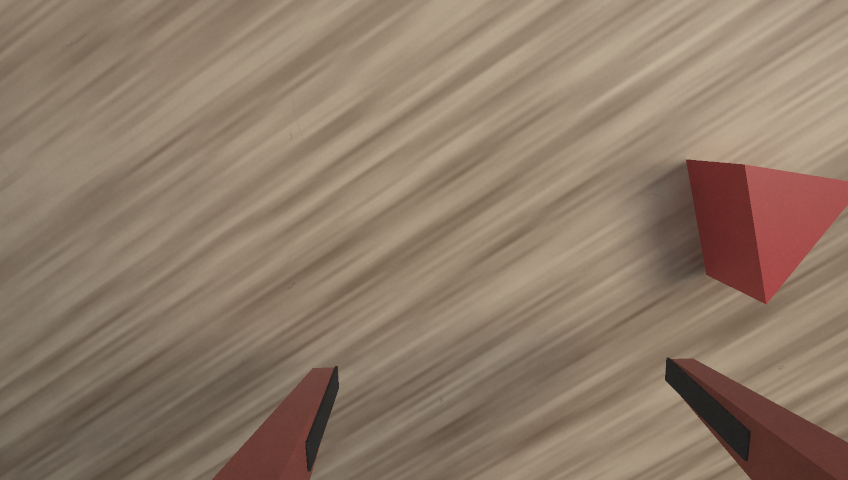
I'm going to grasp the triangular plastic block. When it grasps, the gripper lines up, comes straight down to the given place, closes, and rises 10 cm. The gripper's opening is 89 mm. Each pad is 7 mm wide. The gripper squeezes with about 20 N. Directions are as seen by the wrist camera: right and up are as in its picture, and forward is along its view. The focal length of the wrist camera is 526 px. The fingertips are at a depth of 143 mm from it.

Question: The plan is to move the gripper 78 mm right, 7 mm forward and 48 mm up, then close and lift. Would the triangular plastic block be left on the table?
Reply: No.

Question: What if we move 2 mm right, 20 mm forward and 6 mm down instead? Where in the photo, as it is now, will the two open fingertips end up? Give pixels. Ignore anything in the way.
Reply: (356, 380) and (642, 372)
